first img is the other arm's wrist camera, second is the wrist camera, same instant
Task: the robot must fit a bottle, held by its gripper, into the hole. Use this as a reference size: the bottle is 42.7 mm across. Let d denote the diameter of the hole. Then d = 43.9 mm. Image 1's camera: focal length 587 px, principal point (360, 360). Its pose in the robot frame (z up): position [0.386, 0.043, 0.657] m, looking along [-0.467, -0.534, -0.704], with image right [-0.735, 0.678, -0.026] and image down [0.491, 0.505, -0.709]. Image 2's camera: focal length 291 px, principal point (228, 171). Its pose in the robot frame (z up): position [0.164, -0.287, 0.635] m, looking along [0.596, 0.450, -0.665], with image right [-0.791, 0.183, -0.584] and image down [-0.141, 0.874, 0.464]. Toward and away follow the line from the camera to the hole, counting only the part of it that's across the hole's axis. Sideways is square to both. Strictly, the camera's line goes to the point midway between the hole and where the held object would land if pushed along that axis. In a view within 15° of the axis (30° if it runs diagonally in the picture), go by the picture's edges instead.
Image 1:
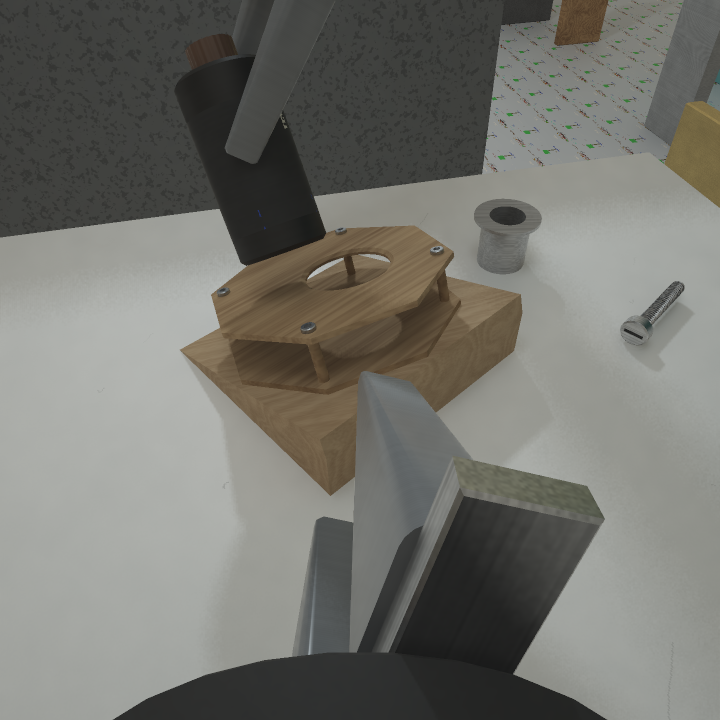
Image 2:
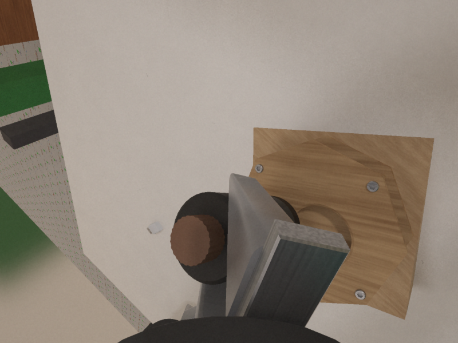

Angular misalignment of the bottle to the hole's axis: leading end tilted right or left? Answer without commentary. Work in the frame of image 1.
right
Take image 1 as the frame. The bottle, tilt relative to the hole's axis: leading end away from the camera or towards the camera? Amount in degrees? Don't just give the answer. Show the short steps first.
If it were straight, the bottle would be seen about 70° from end-on
It's seen about 89° from end-on
Its back end leans 89 - 70 = 19° away from the camera, so its leading end points towards the camera
Answer: towards, 19°
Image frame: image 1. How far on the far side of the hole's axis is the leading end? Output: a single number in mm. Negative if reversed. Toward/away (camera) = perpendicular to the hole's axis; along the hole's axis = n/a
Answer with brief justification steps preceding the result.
Image 1: leading end at (285, 251), hole at (347, 267)
Image 2: leading end at (271, 226), hole at (318, 235)
Let g be the gap along the axis, d the offset away from image 1's camera, and s the offset to the right in image 1
s ≈ -26.9 mm
In image 1 it looks 14.3 mm out along the axis: 0.92 g + 0.38 d + 0.02 s = 14.3
In image 2 it looks 18.3 mm out along the axis: 0.53 g - 0.85 d - 0.05 s = 18.3
Solving: g = 19.4 mm, d = -7.9 mm
Answer: -7.9
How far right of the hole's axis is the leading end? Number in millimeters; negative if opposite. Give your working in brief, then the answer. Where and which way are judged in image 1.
Leading end at (285, 251), hole at (347, 267)
Gap along the axis ≈ 19.4 mm
Pushed straight in, it lands at (296, 288)
Its miss has a component of 54.3 px left
Scale that way ≈ 2.01 px/mm
Offset = 54.3 / 2.01 = 27.0 mm
Answer: -27.0
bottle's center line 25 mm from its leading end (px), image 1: (266, 200)
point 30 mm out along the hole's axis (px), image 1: (332, 210)
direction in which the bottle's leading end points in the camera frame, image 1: [0.33, 0.92, 0.23]
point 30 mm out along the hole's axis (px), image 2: (300, 253)
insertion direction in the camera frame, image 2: [0.61, -0.20, 0.77]
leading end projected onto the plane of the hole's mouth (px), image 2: (284, 217)
